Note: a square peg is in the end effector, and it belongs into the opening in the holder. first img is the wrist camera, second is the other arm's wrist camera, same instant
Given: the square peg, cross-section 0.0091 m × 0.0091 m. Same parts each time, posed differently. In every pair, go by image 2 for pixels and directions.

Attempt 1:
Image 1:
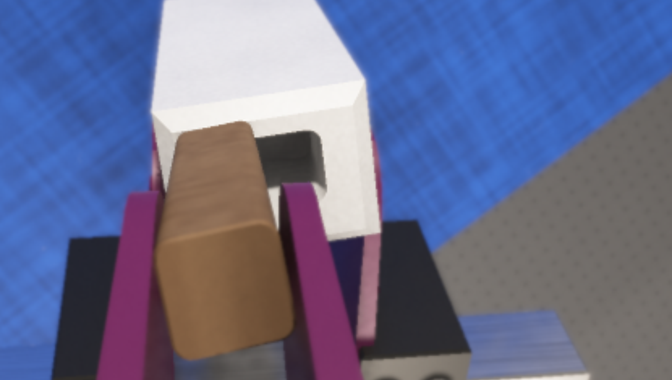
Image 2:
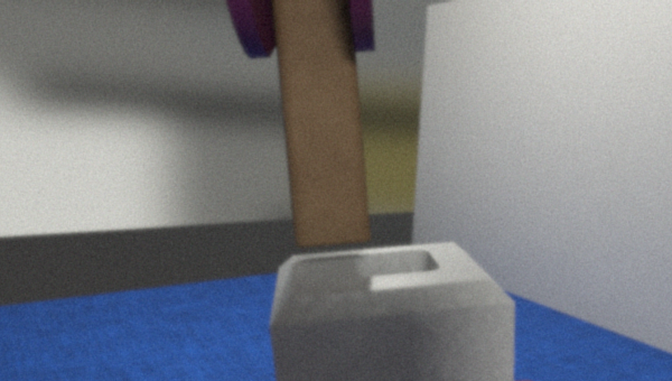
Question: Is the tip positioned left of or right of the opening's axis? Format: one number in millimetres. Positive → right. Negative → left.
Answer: -7.8

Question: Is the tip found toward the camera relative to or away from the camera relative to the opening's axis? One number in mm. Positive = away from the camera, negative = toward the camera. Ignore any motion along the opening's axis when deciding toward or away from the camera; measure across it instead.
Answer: 2.8

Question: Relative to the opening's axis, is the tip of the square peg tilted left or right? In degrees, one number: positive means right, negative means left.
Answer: 1

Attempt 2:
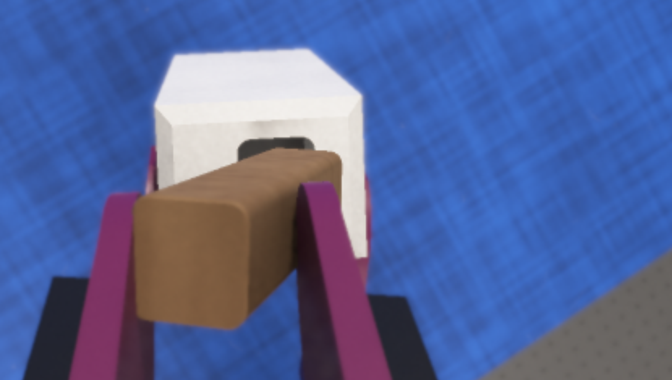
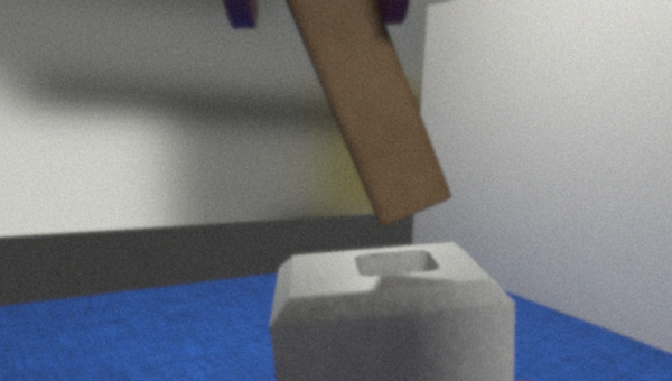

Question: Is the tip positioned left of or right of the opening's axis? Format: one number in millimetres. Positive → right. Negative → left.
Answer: 2.5

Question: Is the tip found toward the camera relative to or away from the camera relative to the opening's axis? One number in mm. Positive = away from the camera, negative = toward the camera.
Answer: 0.5

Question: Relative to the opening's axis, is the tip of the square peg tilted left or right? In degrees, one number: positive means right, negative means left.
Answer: 20

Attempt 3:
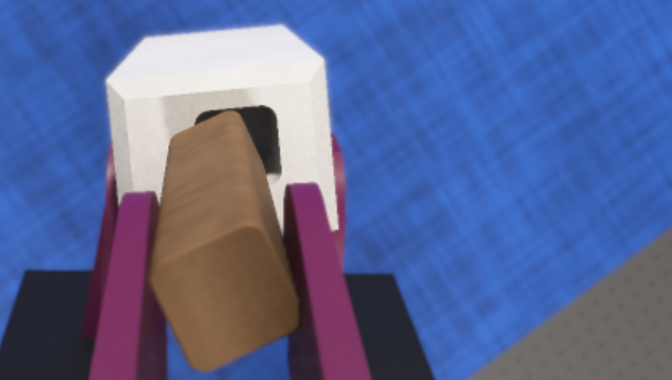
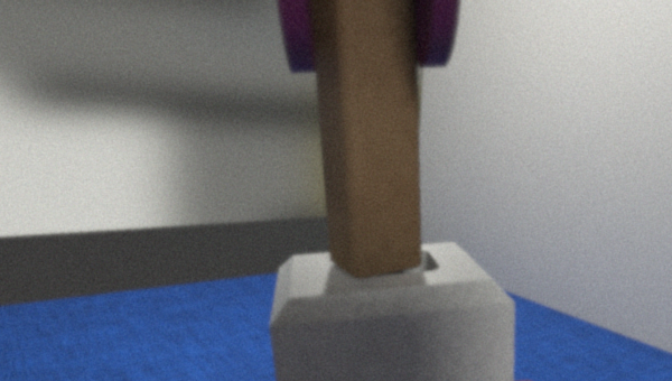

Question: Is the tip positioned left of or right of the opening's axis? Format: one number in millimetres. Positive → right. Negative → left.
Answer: -2.5

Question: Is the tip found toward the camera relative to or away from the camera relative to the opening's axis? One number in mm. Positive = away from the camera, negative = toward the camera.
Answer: -0.9

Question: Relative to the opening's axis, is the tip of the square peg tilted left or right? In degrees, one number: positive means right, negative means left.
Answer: -1

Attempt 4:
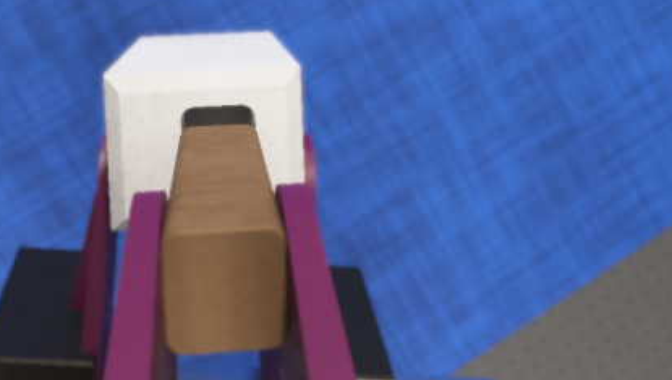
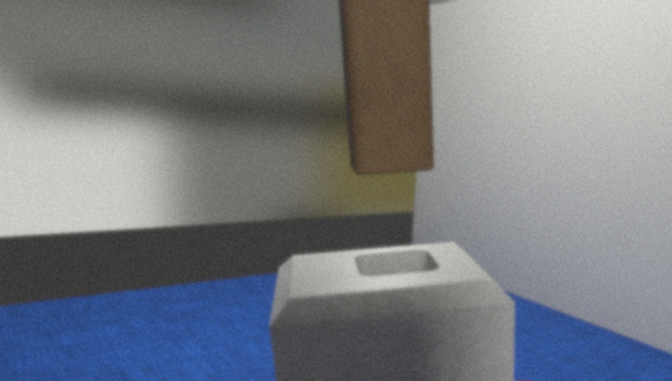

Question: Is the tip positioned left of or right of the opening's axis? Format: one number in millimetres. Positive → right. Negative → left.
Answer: 0.0

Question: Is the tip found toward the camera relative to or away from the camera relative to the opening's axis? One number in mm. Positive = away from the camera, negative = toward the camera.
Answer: 0.0

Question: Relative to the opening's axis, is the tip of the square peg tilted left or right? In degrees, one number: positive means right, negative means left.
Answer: 0
